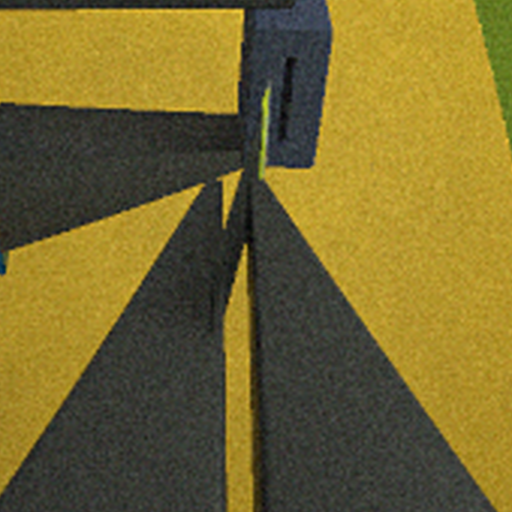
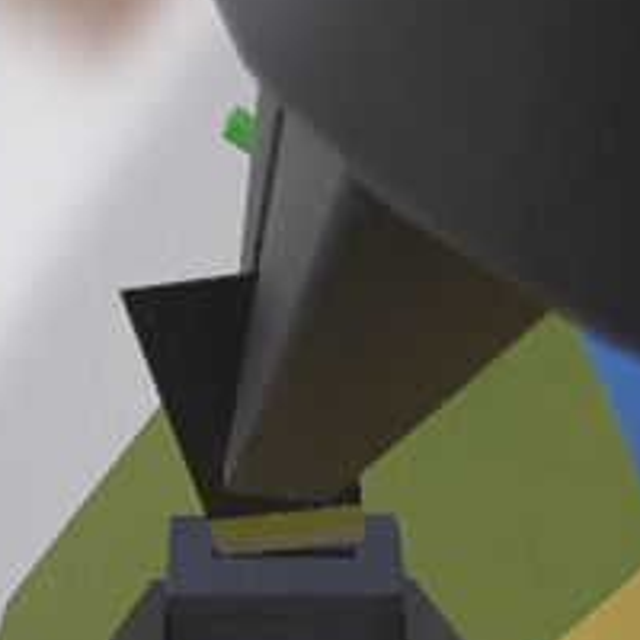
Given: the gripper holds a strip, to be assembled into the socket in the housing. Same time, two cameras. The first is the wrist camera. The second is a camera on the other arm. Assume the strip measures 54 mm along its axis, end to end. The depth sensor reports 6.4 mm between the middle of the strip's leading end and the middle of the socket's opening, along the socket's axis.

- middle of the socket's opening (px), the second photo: (285, 552)
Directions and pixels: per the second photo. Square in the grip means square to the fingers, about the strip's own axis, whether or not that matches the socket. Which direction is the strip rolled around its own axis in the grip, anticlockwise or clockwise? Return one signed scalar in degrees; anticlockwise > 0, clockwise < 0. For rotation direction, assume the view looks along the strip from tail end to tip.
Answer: -1
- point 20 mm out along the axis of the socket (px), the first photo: (294, 173)
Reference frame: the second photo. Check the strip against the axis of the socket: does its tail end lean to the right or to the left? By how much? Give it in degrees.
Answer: left, 8°
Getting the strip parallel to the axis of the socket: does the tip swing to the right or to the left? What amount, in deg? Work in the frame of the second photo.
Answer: left, 8°
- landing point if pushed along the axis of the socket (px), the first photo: (265, 104)
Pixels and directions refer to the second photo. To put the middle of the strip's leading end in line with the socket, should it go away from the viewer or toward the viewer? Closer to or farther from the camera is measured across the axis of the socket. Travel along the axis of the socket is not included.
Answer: away
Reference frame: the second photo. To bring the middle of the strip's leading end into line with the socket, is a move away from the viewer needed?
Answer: yes
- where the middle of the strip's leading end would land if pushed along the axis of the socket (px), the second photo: (290, 574)
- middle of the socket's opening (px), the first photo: (285, 102)
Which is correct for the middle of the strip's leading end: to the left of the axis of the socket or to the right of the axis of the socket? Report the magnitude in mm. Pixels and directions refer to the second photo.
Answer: right, 1.0 mm
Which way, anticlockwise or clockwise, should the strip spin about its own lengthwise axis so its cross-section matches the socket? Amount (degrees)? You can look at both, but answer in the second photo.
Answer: clockwise, 1°
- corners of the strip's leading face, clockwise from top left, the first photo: (269, 80), (272, 80), (265, 169), (262, 168)
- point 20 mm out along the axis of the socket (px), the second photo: (291, 455)
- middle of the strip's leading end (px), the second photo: (292, 546)
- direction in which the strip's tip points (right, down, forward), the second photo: [0.15, 0.57, 0.81]
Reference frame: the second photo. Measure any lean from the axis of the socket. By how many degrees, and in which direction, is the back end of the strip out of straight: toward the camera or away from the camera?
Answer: 13°, toward the camera
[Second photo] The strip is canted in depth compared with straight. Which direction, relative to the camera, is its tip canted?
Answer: Away from the camera
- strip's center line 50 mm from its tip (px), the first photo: (216, 300)
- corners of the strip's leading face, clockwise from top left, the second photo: (223, 551), (362, 536), (362, 539), (223, 555)
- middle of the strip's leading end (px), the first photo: (267, 126)
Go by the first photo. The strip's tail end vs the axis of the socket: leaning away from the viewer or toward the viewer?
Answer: toward
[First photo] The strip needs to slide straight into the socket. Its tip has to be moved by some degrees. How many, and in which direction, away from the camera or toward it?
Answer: 11 degrees, toward the camera.
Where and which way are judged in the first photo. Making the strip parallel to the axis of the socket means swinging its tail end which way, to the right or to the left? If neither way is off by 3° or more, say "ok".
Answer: right
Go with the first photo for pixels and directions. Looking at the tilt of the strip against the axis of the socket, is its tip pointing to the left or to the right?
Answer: right
